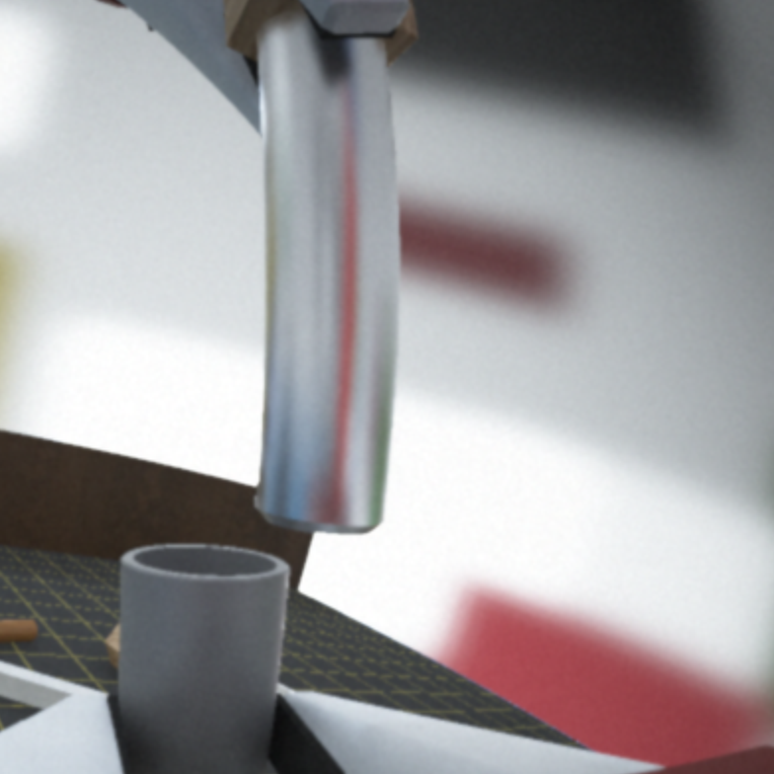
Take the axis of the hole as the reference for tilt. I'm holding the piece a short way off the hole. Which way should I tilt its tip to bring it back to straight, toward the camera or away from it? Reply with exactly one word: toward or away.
toward

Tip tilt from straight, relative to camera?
2.2° away from the camera.

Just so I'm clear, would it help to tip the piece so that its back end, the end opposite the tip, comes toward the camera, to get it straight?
No

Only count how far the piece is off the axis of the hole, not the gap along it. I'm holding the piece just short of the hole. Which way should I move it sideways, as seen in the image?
Left.
